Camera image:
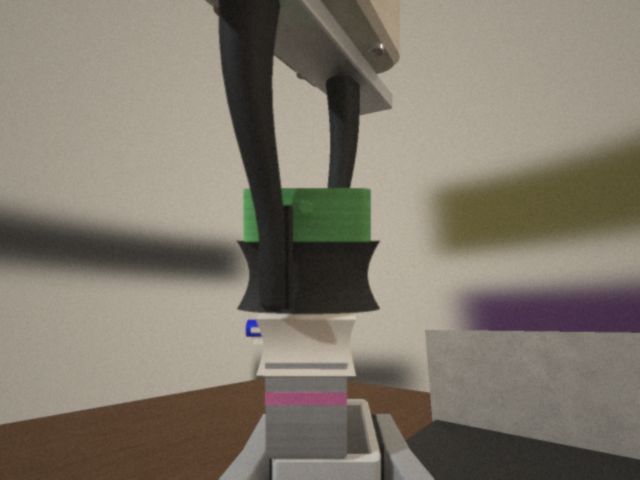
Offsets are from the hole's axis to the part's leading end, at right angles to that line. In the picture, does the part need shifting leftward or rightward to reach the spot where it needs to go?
It needs shifting rightward.
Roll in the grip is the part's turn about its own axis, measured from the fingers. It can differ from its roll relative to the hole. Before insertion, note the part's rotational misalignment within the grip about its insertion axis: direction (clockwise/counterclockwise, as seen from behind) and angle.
Counterclockwise, 30°
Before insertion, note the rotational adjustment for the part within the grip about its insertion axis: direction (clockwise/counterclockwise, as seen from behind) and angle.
Clockwise, 30°
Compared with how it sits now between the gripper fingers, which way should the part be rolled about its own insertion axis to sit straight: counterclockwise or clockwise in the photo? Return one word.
clockwise
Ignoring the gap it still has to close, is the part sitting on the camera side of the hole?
Yes
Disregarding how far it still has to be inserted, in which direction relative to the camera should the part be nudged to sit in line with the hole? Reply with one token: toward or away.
away
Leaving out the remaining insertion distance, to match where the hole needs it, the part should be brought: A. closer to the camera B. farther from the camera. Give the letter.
B
